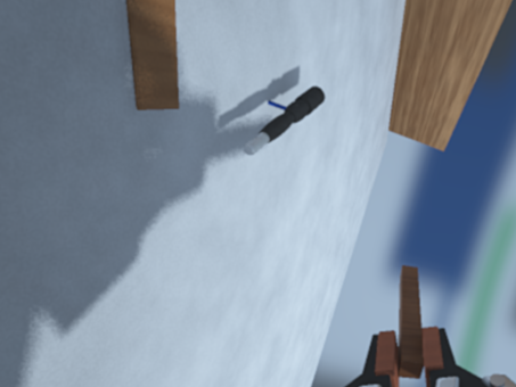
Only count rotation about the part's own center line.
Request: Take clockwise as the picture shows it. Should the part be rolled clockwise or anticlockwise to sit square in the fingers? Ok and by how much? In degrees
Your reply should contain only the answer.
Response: 16° anticlockwise

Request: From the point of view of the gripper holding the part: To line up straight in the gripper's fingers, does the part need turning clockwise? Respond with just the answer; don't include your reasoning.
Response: No

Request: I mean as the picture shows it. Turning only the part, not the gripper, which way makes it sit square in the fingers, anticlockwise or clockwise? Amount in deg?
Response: 16° anticlockwise

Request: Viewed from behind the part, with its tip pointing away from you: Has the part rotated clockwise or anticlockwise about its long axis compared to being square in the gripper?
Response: Clockwise
